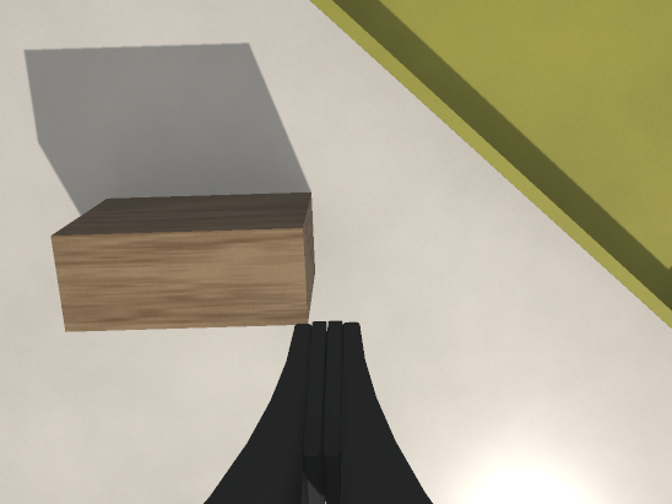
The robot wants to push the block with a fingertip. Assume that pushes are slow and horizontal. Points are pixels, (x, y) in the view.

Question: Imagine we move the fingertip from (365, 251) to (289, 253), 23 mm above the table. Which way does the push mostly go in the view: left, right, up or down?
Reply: left

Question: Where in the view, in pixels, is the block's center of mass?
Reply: (198, 256)

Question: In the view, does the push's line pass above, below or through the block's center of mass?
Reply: Through it

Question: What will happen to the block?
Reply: It slides along with almost no turn.
